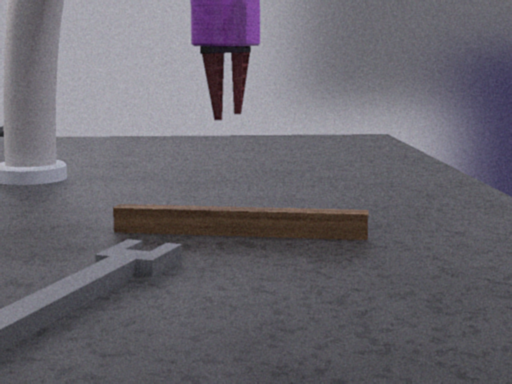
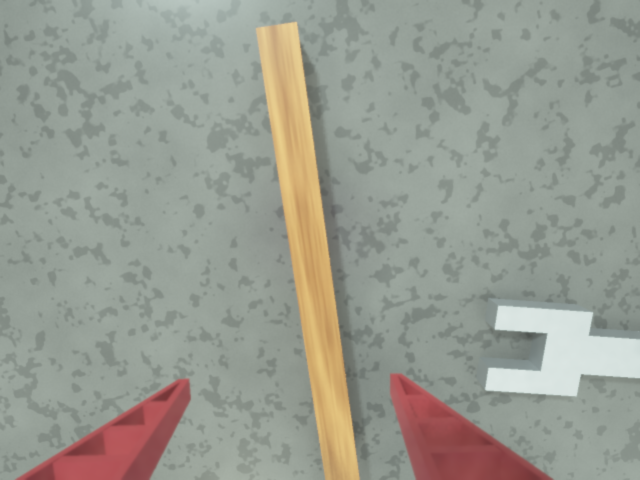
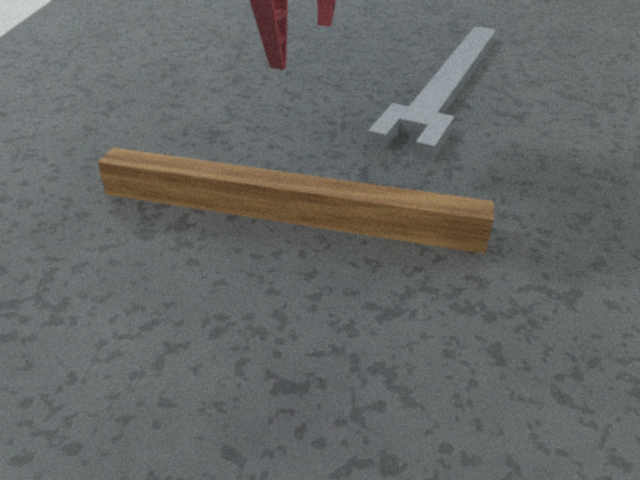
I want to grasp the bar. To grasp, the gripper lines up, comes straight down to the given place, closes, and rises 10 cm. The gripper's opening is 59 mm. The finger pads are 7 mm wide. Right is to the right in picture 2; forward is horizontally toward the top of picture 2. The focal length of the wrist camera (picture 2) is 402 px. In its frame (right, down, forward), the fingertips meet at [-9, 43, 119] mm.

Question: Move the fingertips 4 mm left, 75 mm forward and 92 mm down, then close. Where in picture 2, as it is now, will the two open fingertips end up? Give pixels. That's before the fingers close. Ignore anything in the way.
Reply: [232, 147] and [352, 144]

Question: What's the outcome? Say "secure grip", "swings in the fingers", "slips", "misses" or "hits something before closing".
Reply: secure grip

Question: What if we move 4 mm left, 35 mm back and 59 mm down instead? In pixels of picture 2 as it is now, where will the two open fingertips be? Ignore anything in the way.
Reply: [225, 391] and [355, 387]

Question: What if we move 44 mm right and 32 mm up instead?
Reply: [345, 466] and [616, 459]

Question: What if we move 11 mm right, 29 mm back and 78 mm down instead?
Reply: [265, 357] and [383, 354]

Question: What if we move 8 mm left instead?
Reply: [164, 389] and [363, 384]

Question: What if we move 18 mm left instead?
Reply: [129, 389] and [329, 384]

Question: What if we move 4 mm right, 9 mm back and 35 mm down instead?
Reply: [229, 363] and [382, 359]

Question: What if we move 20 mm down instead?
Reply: [208, 358] and [380, 353]
